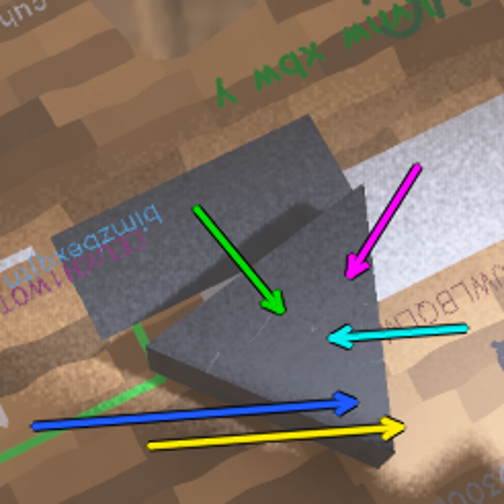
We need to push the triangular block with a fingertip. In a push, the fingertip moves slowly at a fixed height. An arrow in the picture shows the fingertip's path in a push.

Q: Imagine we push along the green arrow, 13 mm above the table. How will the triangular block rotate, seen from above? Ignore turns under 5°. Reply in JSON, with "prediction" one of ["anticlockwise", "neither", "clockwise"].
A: {"prediction": "neither"}
